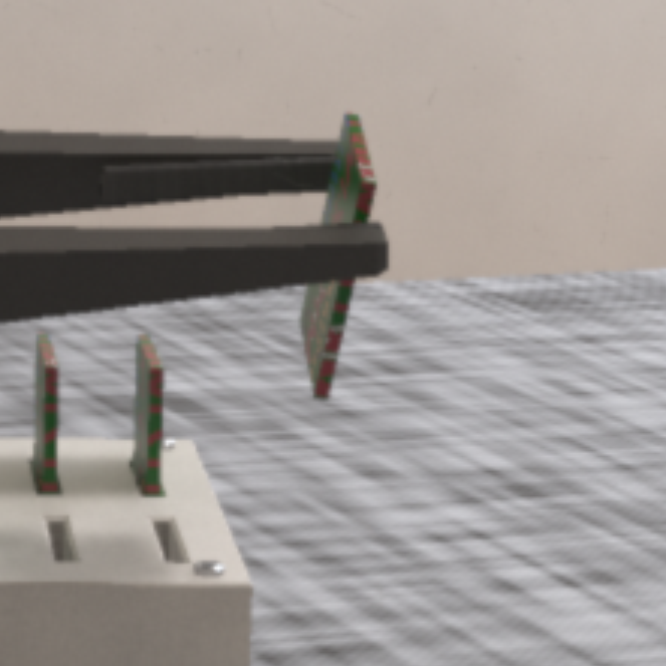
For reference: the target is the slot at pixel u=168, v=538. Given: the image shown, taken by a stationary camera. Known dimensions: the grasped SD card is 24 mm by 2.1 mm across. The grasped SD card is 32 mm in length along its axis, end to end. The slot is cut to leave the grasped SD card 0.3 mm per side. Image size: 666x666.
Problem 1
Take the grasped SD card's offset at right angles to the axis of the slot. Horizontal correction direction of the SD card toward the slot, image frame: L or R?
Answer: L
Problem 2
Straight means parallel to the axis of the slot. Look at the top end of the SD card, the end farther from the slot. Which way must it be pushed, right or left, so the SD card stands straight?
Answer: Left
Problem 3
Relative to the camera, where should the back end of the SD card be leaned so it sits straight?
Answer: Away from the camera
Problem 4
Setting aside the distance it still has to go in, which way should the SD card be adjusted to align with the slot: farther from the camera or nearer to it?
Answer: Farther
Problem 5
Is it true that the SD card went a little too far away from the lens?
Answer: No
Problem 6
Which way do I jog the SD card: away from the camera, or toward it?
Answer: away
